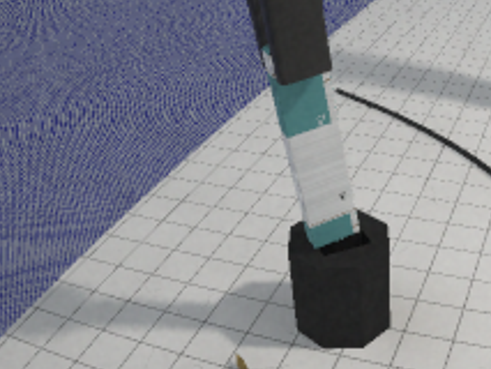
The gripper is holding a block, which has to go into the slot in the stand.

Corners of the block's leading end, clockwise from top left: (309, 239), (351, 223), (358, 232), (316, 248)

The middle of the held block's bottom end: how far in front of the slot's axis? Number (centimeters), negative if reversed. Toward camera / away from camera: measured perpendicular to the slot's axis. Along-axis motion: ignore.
-0.09
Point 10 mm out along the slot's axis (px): (342, 223)
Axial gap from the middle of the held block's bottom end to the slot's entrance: 0.35 cm

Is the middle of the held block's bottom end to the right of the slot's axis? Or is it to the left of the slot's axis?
Left

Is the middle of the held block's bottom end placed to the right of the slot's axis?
No
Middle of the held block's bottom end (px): (334, 235)
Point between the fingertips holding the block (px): (296, 67)
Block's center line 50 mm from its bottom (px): (311, 135)
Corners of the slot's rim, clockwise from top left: (314, 243), (362, 230), (372, 242), (323, 256)

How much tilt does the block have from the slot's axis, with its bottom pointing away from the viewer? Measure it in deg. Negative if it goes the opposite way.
2

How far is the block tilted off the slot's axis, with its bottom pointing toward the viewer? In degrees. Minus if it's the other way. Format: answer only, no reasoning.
-2

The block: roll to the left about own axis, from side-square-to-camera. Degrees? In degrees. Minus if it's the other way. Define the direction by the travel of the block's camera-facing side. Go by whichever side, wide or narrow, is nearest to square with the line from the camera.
-14
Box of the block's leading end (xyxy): [309, 223, 358, 248]
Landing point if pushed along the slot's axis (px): (334, 242)

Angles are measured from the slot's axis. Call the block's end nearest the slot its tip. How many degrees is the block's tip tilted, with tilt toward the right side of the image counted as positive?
8°
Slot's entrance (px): (343, 242)

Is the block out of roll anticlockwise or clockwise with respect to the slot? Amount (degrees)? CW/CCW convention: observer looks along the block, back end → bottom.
0 degrees
